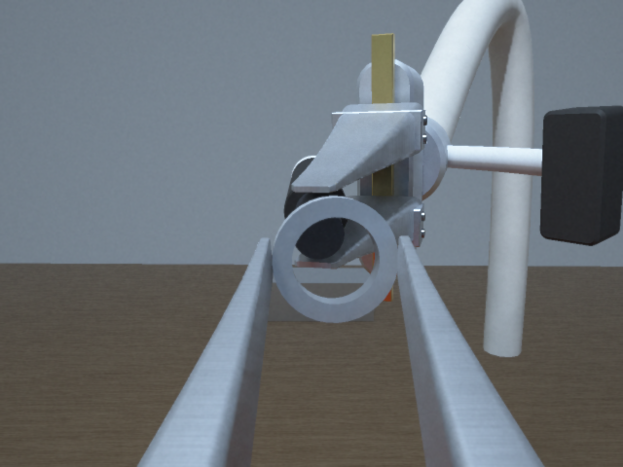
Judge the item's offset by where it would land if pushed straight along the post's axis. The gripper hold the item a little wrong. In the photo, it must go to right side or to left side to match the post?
Left side

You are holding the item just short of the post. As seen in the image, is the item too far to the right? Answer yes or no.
Yes

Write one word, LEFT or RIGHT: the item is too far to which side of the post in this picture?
RIGHT

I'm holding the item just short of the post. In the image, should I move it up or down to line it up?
up

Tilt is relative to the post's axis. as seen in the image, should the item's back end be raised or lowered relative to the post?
it should be lowered.

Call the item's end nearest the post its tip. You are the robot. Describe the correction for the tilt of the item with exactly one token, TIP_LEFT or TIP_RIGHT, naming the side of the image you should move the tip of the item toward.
TIP_RIGHT

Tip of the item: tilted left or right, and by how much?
Left by 4.5°

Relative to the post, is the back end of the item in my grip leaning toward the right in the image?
Yes
